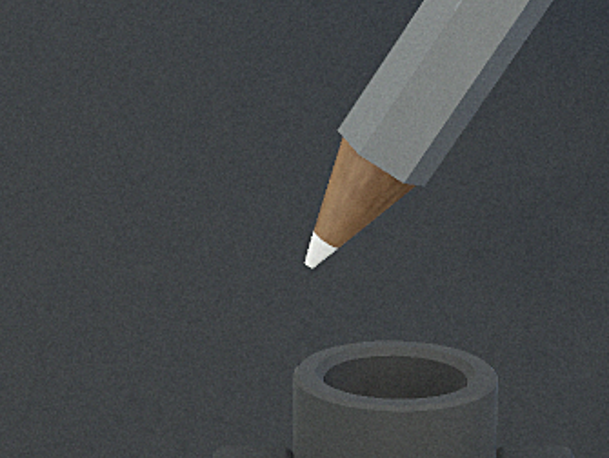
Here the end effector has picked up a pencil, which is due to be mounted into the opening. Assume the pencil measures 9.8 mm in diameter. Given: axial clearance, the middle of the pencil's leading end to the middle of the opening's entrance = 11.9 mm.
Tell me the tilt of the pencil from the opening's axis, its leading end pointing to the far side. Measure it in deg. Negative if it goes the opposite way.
4
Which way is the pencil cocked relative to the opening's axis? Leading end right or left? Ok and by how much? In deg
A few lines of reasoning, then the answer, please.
Leading end at (309, 264)
20 mm back along its center line: (425, 93)
If it were straight, that would be at (309, 57)
The difference has a component of 116.3 px right
At about 10.74 px/mm, that's 116.3 / 10.74 = 10.8 mm
Its back end leans asin(10.8 / 20) = 33° that way, so its leading end points left
So: left, 33°
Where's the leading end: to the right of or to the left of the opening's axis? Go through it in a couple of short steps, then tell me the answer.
Leading end at (309, 264), opening at (395, 370)
Gap along the axis ≈ 11.9 mm
Pushed straight in, it lands at (309, 382)
Its miss has a component of 86.3 px left
Scale that way ≈ 10.07 px/mm
Offset = 86.3 / 10.07 = 8.6 mm
So: left
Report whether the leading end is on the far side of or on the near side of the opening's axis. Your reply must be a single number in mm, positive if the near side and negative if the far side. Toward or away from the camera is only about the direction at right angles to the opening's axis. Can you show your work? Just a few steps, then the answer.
Leading end at (309, 264), opening at (395, 370)
Gap along the axis ≈ 11.9 mm
Pushed straight in, it lands at (309, 382)
Its miss has a component of 12.6 px to the near side
Scale that way ≈ 3.37 px/mm
Offset = 12.6 / 3.37 = 3.7 mm
So: 3.7
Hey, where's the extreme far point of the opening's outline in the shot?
(393, 348)
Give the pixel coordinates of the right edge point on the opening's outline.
(467, 371)
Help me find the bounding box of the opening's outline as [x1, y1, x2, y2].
[324, 348, 467, 395]
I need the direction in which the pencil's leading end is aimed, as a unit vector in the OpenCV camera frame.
[-0.54, 0.81, 0.22]
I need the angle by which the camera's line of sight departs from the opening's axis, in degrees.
71°
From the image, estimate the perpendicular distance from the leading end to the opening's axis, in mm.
9.3 mm
